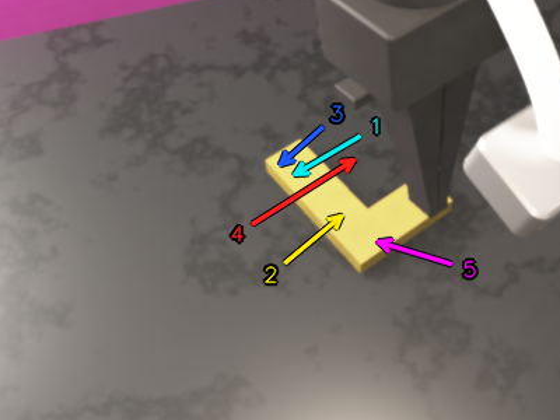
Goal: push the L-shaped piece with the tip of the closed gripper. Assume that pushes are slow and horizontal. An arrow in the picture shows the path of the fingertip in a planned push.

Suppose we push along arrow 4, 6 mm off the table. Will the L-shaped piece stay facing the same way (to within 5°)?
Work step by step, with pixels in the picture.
The push goes from [253, 223] to [353, 160].
In the picture, it goes mostly right.
The center of mass is at [354, 205].
The push's line passes above the center of mass.
Pushing right, above the center of mass, turns it clockwise.
Answer: No
